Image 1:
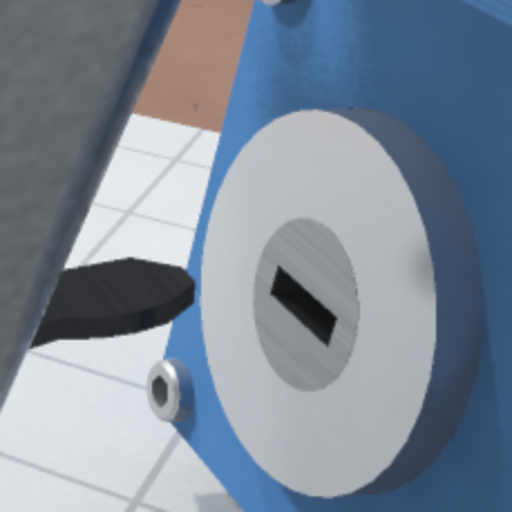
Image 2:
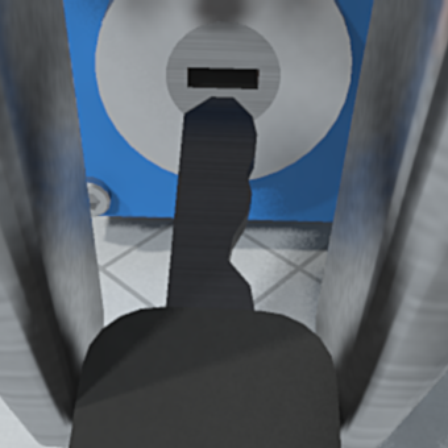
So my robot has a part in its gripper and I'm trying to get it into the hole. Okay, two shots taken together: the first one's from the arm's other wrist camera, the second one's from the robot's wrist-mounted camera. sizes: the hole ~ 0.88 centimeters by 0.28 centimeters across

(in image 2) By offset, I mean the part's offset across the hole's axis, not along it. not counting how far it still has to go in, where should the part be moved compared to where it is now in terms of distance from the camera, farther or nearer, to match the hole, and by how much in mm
farther, 2.5 mm

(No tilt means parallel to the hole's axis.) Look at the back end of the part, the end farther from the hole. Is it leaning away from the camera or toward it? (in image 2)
Away

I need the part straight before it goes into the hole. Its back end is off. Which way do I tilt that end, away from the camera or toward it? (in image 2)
Toward the camera.

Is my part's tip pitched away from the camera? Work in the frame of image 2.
No.
